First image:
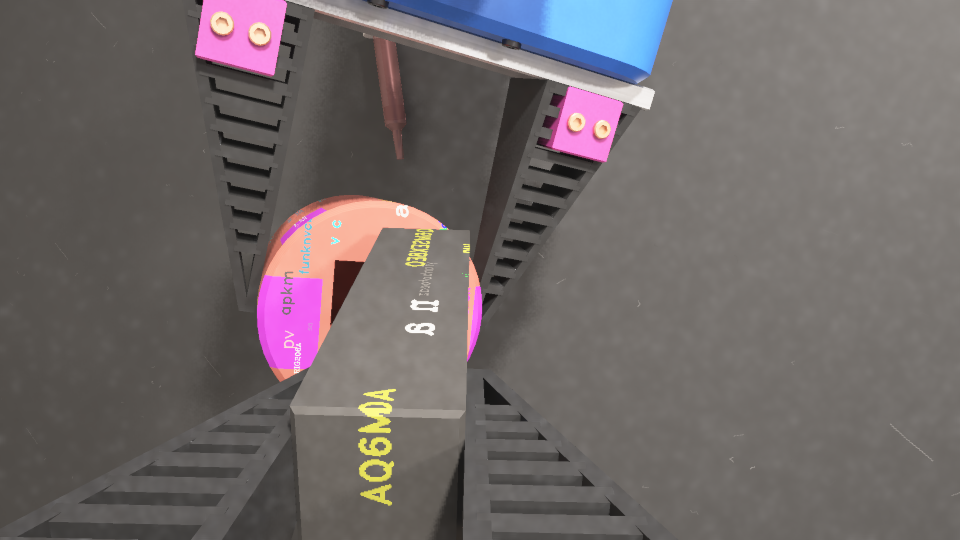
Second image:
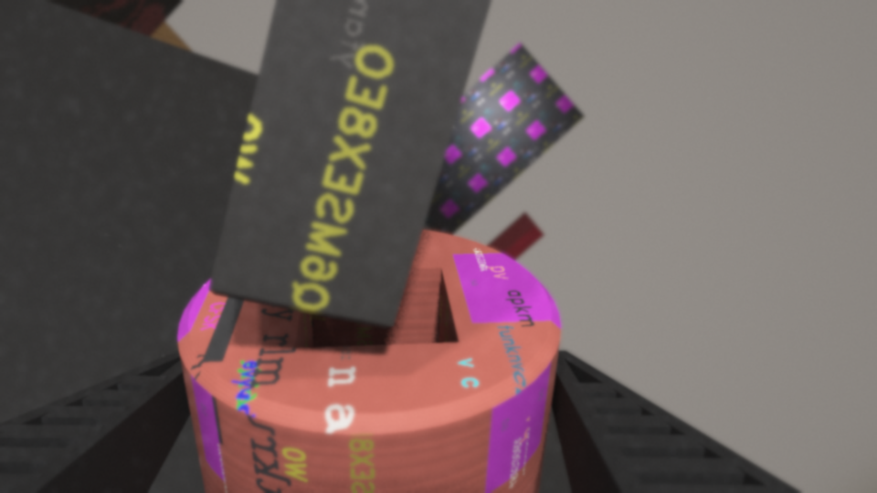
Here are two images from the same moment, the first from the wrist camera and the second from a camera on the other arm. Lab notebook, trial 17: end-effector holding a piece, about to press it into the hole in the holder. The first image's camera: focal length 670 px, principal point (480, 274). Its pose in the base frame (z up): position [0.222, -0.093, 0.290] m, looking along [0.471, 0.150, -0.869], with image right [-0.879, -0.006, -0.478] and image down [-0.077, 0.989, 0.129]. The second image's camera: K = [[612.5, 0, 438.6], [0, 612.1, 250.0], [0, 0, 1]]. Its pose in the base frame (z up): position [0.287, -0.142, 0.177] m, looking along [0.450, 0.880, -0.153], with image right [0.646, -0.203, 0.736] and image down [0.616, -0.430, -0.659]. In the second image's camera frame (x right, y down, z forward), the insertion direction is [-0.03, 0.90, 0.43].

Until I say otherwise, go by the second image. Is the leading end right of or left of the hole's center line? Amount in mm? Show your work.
Leading end at (301, 284), hole at (376, 303)
Gap along the axis ≈ 10.3 mm
Pushed straight in, it lands at (306, 348)
Its miss has a component of 71.8 px left
Scale that way ≈ 6.73 px/mm
Offset = 71.8 / 6.73 = 10.7 mm
Answer: Left, 10.7 mm
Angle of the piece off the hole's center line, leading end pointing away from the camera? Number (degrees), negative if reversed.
-11
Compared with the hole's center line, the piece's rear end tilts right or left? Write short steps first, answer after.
Leading end at (301, 284)
30 mm back along its center line: (361, 60)
If it were straight, that would be at (283, 50)
The difference has a component of 75.9 px right
At about 8.61 px/mm, that's 75.9 / 8.61 = 8.8 mm
Its rear end leans asin(8.8 / 30) = 17° that way, so its leading end points left
Answer: Right
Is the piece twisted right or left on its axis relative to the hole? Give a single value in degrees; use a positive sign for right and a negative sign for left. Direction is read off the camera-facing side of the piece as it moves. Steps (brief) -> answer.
Across its leading end, its midline runs from (223, 268) to (374, 299)
Matched to the hole, that would run from (224, 266) to (374, 302)
So it's rolled about 6° right
Answer: +6
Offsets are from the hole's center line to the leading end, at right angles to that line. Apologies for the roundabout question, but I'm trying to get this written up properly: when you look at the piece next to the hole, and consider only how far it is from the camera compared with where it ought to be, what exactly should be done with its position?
Move it farther from the camera
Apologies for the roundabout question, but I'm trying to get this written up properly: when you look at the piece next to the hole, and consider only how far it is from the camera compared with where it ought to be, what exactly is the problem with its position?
It's too close to the camera
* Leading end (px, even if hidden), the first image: (426, 269)
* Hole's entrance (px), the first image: (376, 306)
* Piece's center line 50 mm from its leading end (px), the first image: (407, 353)
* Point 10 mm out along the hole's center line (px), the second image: (375, 246)
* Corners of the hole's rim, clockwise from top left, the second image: (308, 270), (441, 268), (459, 342), (294, 348)
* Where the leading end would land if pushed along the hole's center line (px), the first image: (417, 264)
